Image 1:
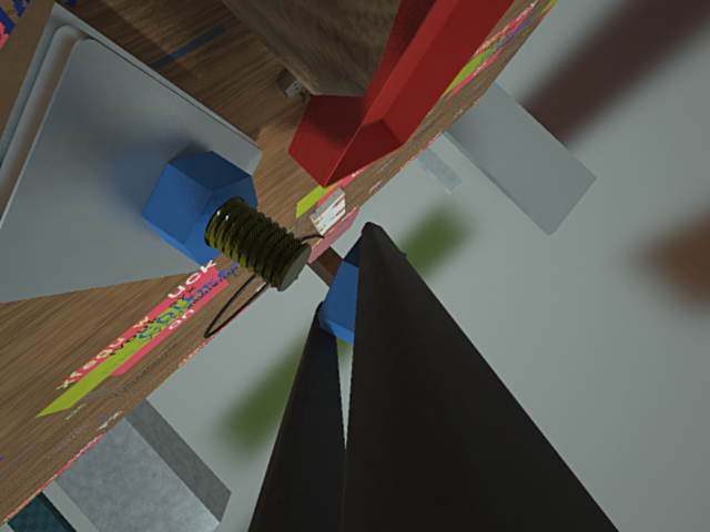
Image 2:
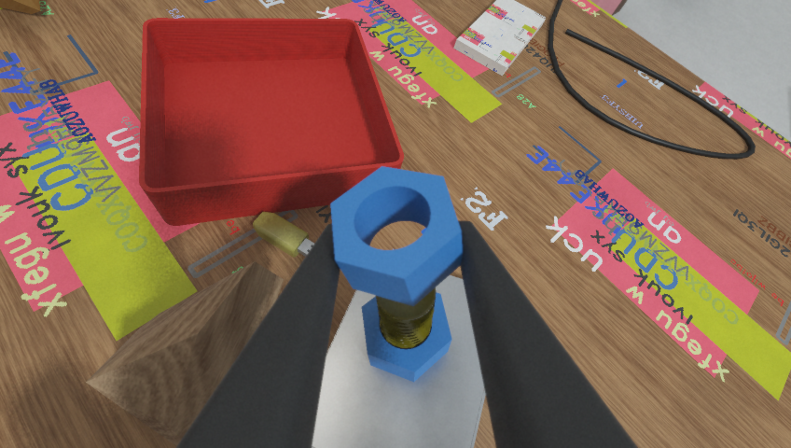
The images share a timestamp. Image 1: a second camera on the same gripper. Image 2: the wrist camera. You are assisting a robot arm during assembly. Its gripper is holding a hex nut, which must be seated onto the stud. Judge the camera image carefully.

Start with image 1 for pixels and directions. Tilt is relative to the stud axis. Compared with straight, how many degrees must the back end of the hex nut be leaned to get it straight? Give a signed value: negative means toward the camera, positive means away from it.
+4°
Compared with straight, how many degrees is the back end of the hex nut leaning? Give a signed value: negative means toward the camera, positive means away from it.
-4°
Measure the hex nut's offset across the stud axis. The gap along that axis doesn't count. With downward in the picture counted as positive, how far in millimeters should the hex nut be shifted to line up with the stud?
+6 mm
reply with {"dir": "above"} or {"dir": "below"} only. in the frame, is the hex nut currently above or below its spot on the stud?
{"dir": "above"}
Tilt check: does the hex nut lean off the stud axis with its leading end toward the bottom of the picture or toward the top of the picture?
Down
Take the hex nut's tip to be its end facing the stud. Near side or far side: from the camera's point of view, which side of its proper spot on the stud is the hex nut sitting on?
Far side
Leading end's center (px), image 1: (340, 281)
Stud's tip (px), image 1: (296, 269)
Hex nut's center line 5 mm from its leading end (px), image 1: (350, 287)
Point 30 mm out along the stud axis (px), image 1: (358, 310)
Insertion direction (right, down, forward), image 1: [-0.83, -0.55, 0.09]
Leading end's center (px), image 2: (402, 249)
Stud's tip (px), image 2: (405, 290)
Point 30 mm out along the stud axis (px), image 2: (406, 251)
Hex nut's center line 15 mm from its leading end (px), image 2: (394, 225)
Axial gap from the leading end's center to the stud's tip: 17 mm
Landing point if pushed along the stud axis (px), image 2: (402, 271)
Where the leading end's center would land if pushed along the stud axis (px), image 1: (306, 259)
